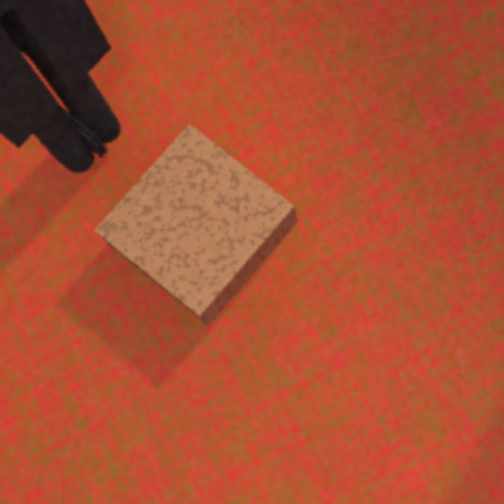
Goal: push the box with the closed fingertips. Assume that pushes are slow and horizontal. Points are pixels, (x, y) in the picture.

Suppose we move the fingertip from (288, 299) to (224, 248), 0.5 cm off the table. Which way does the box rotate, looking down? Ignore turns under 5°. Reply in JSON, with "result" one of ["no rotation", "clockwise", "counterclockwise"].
{"result": "no rotation"}
